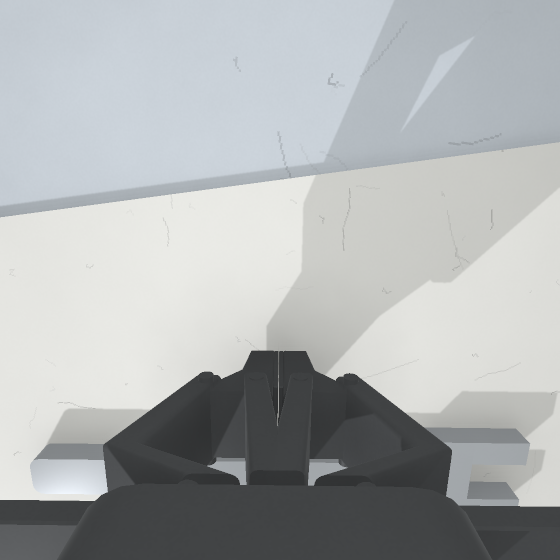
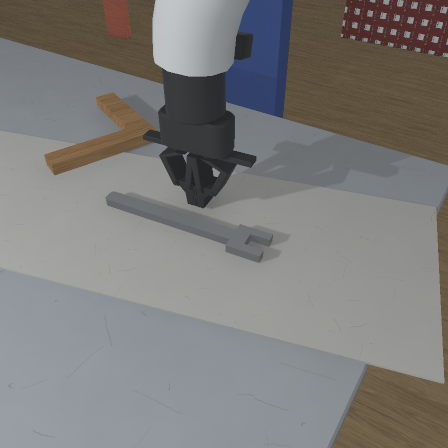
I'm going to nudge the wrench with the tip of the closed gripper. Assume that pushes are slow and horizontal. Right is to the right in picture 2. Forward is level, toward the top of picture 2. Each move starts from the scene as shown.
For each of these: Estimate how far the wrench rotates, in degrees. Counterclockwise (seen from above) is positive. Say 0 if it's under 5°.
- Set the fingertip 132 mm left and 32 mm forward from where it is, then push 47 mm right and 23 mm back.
0
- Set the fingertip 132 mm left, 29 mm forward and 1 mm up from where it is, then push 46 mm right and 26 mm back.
0
